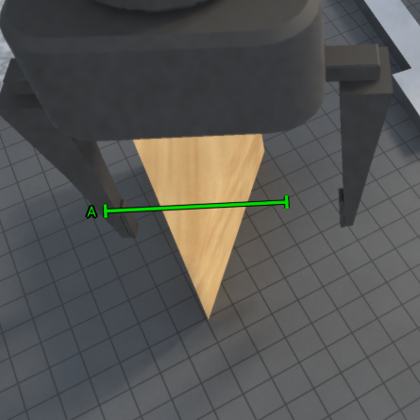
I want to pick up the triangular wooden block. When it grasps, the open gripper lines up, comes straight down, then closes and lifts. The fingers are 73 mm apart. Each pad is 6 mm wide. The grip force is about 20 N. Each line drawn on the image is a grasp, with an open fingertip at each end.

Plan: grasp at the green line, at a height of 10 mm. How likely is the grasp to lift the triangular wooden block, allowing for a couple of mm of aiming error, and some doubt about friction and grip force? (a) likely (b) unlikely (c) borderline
a
